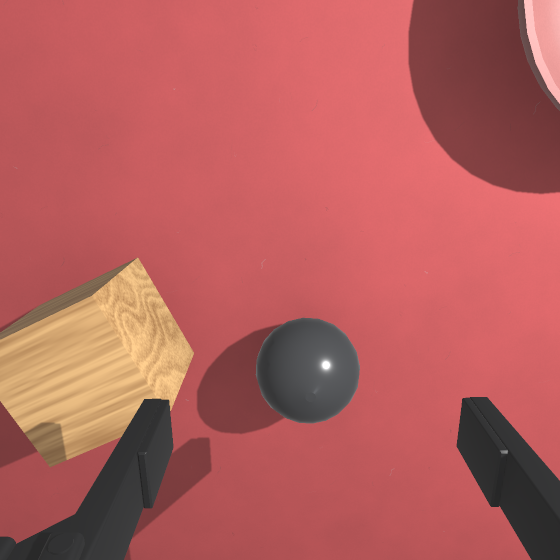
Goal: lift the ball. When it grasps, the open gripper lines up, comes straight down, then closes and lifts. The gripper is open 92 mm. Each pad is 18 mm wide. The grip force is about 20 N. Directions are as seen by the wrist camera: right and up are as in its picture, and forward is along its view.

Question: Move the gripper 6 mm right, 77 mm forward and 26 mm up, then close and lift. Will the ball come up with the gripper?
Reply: No

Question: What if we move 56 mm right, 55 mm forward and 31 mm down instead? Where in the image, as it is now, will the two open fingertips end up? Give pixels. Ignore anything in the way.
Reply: (327, 455) and (537, 454)

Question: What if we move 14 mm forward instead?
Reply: (181, 411) and (443, 409)

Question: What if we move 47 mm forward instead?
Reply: (198, 388) and (415, 387)

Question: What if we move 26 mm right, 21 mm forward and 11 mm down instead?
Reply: (256, 436) and (508, 434)

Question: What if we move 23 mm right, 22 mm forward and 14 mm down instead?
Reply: (247, 442) and (497, 441)

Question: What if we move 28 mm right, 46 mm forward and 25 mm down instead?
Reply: (263, 449) and (482, 448)

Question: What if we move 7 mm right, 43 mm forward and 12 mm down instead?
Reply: (212, 418) and (434, 417)

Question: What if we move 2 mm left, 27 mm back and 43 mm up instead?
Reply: (141, 292) and (491, 290)
